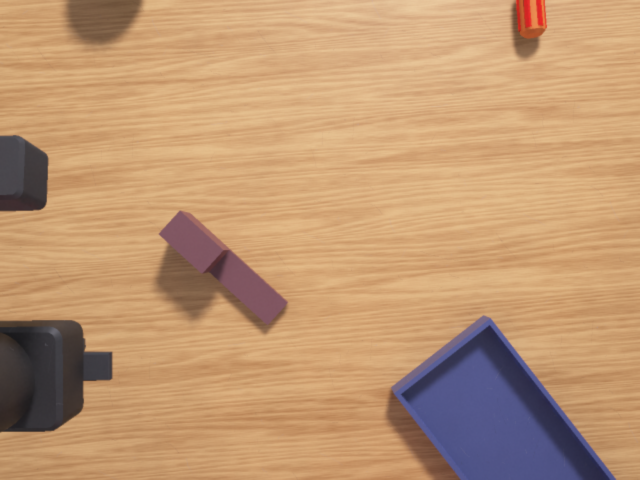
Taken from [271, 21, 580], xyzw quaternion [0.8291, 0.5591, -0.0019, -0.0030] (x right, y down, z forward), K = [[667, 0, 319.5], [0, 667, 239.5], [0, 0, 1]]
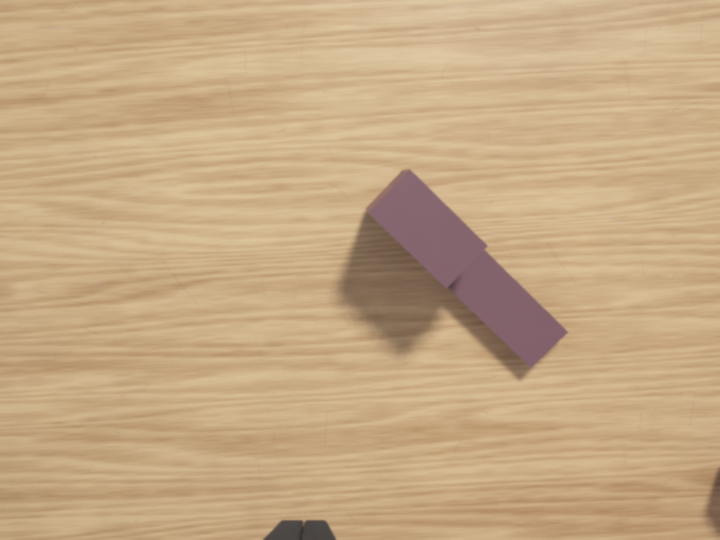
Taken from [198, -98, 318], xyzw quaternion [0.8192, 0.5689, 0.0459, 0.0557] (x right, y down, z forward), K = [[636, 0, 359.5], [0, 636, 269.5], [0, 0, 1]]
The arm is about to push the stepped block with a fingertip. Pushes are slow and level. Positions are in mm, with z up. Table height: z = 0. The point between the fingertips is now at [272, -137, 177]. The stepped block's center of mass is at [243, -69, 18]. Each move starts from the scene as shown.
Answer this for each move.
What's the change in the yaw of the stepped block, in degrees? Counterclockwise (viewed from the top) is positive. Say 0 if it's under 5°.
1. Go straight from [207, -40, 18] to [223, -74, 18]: 20
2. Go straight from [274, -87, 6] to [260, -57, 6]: 25
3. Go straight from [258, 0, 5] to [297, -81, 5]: -43
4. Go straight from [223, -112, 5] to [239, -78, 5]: -21
